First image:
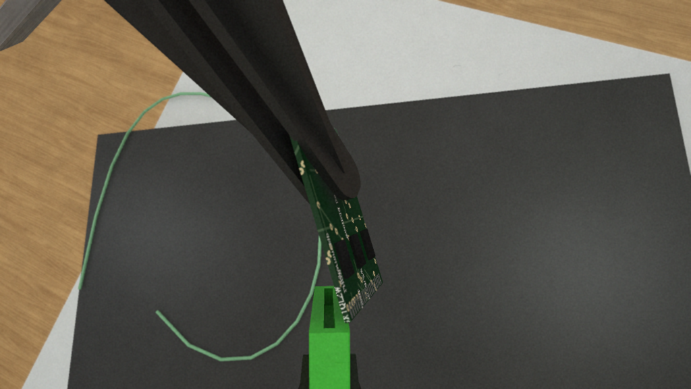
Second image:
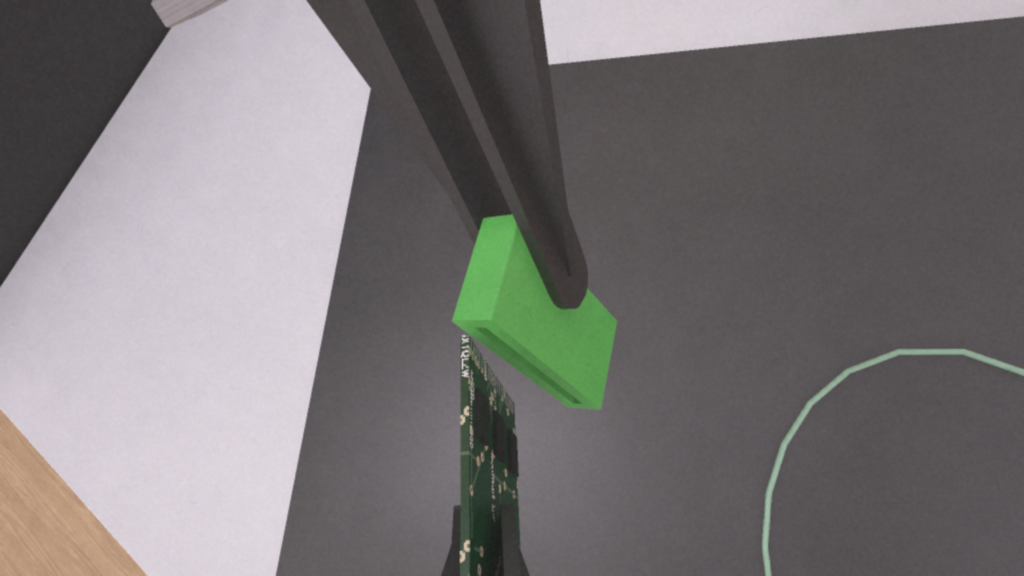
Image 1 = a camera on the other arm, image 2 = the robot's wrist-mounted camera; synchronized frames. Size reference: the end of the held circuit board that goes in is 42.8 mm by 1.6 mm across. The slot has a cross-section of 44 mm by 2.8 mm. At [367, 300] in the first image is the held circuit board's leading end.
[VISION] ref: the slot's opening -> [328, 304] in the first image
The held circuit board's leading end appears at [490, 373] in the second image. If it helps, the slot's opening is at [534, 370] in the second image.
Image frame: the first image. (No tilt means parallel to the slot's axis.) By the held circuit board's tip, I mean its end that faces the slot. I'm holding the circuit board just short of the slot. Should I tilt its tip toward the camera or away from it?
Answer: Away from the camera.

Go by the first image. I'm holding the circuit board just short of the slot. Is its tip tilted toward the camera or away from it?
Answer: Toward the camera.

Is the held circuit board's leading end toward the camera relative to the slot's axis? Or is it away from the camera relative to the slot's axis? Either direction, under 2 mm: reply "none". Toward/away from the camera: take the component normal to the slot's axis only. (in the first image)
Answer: none

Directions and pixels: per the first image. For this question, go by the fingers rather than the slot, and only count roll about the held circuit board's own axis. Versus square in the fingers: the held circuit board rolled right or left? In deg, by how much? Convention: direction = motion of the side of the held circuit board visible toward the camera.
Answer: Right, 14.7 degrees

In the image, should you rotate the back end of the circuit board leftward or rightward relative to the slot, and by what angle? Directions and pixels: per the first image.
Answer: Rightward, 16.3°

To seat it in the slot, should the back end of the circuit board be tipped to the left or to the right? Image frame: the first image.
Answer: right

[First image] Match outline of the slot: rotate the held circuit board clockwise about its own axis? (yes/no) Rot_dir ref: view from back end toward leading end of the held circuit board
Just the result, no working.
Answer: No

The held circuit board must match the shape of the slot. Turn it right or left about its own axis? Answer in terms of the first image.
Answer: Right

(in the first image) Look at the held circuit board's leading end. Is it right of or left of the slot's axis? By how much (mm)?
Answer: Right, 11.4 mm

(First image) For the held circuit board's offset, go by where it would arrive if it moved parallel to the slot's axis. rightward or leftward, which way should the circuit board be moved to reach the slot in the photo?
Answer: leftward
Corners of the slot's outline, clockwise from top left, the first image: [324, 288], [332, 288], [335, 328], [323, 328]
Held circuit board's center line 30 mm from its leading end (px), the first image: [338, 203]
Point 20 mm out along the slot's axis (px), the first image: [328, 237]
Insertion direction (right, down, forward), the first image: [0.01, 1.00, 0.00]
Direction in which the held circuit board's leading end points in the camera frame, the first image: [0.29, 0.96, -0.06]
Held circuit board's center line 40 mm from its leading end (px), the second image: [495, 561]
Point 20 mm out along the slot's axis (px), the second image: [513, 460]
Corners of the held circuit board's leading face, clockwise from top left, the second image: [461, 335], [468, 334], [514, 402], [508, 403]
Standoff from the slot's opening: 1.2 mm
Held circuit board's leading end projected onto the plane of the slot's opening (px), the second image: [492, 368]
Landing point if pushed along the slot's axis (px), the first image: [367, 304]
